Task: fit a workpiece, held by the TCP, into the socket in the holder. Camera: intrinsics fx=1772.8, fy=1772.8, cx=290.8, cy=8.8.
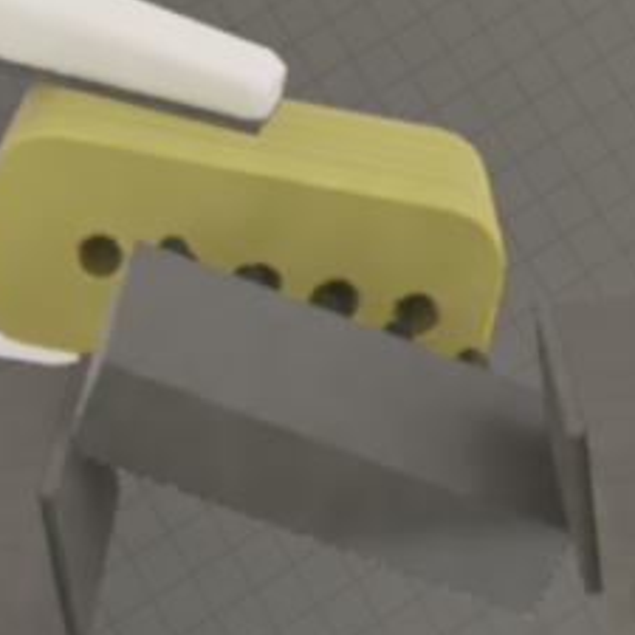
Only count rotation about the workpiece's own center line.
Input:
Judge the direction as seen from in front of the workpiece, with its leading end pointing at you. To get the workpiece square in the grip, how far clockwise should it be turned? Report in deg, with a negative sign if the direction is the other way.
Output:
+29.8
